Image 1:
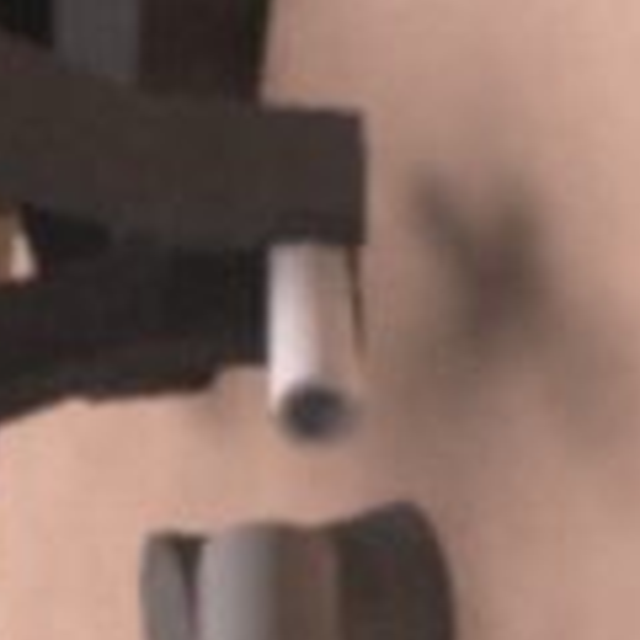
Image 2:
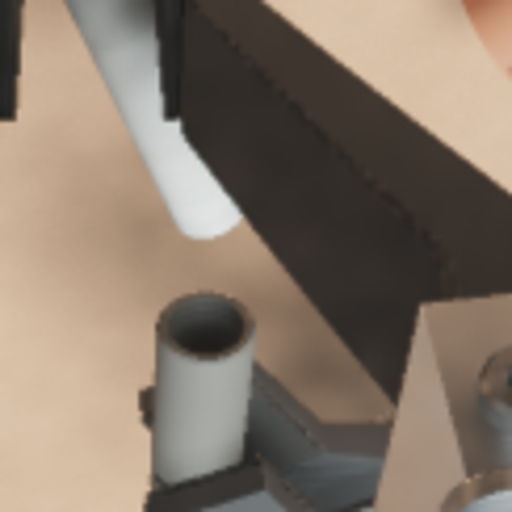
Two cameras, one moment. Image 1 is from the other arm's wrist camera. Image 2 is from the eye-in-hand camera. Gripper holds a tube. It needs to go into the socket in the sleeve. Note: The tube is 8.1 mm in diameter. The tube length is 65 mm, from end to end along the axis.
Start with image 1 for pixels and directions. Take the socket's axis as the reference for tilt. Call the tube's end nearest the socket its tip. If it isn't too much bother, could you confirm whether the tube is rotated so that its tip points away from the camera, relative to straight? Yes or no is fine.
No
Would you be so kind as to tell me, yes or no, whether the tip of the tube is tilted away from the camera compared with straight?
No
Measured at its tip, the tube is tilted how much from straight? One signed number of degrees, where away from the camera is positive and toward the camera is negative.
-20.1°
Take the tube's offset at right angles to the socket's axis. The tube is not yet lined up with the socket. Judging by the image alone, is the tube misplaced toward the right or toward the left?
Toward the right
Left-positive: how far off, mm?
-4 mm
